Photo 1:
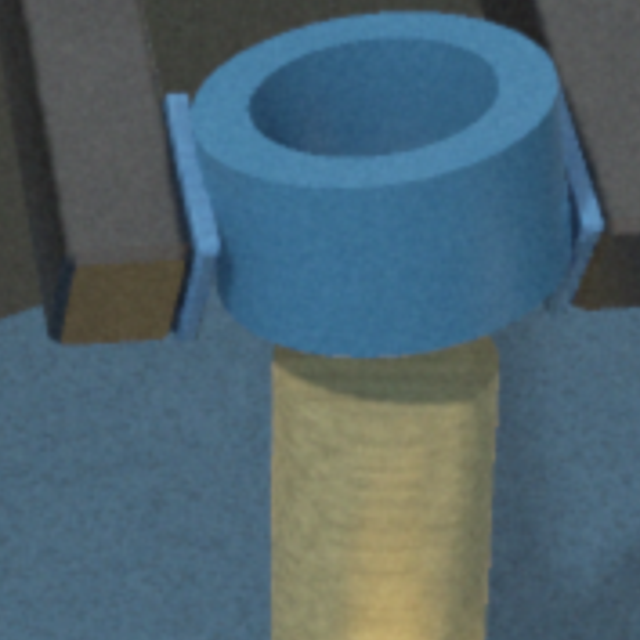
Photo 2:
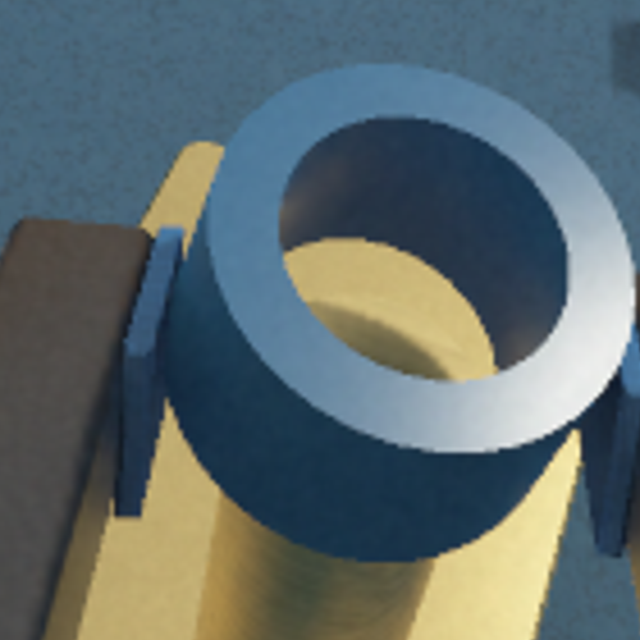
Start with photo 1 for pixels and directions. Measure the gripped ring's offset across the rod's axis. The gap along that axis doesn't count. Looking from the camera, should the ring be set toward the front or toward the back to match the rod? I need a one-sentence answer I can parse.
It should be set toward the front.
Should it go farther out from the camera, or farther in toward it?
Farther in toward the camera, 1.8 mm.
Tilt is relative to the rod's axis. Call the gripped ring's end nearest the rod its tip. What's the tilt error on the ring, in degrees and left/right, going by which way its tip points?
7.4° right
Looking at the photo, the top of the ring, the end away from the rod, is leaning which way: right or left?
left
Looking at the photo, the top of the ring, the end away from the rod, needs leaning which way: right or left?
right
